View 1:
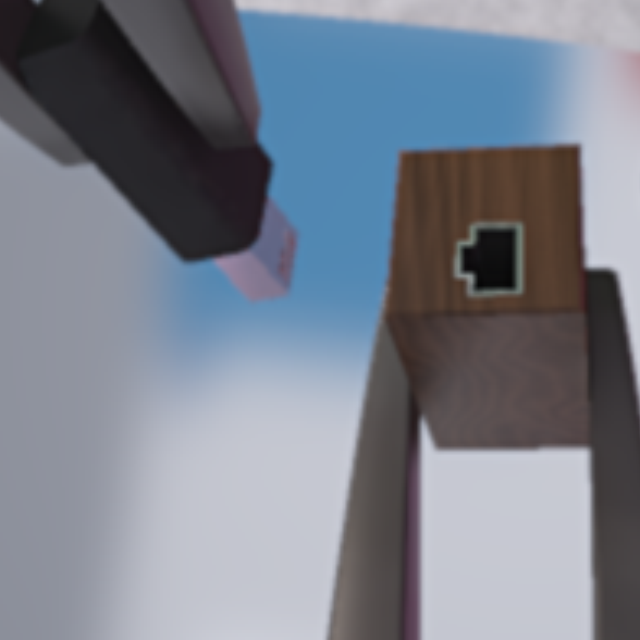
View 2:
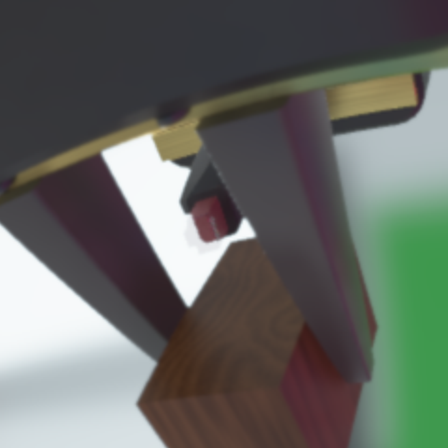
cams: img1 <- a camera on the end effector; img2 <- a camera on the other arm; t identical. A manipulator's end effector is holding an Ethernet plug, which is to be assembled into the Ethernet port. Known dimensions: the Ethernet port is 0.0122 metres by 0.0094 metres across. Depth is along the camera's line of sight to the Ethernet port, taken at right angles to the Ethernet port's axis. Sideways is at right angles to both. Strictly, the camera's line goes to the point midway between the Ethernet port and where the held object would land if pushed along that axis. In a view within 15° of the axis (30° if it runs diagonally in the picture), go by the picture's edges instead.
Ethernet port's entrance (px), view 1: (495, 258)
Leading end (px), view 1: (275, 268)
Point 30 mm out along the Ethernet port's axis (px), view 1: (476, 145)
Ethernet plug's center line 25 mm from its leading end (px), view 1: (193, 168)
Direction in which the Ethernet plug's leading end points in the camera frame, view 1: [0.29, 0.52, 0.81]
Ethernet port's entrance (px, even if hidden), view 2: (305, 260)
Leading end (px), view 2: (202, 235)
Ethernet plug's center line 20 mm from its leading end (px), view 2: (215, 209)
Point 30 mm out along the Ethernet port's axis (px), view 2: (332, 206)
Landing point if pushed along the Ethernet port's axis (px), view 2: (186, 257)
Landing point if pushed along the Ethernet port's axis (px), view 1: (294, 304)
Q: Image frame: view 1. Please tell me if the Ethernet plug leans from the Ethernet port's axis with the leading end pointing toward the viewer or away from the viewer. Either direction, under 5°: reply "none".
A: Toward
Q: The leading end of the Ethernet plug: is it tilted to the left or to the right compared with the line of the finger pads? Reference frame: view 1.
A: Right
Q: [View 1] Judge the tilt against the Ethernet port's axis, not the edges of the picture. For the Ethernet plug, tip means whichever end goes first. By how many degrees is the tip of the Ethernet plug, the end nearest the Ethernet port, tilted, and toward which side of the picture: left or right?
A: 11.0° to the right
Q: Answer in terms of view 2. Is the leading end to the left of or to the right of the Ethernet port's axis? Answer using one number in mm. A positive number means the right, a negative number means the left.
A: -28.1
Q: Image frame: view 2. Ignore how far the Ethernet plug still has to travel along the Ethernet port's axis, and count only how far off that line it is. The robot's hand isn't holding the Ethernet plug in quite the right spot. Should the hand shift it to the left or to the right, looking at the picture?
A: It should shift it to the right.
